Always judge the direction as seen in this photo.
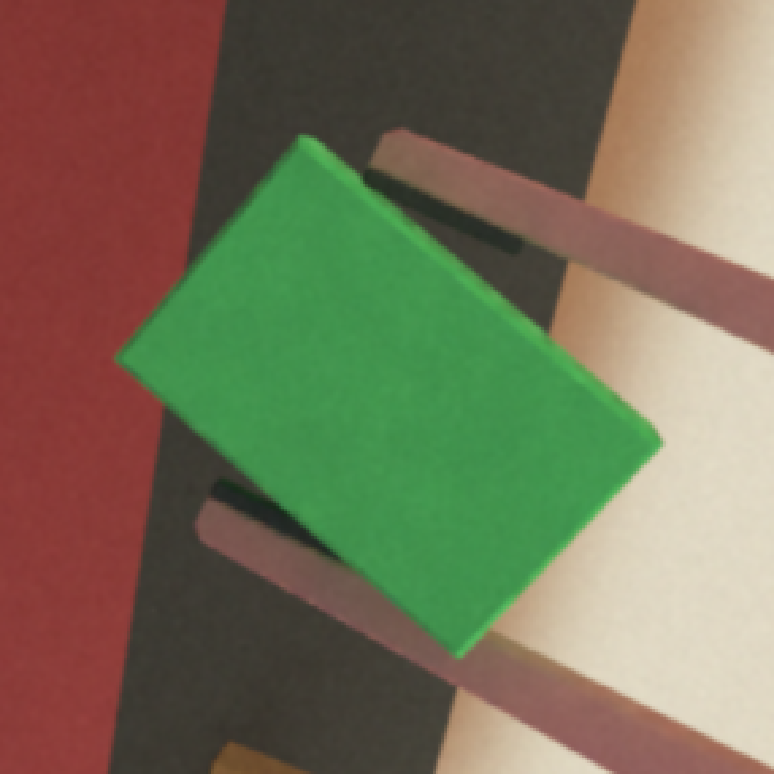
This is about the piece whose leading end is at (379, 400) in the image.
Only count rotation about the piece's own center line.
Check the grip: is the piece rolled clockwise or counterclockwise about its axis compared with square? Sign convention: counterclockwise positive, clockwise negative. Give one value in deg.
-15
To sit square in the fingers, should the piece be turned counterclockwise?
yes
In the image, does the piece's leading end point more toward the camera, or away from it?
toward
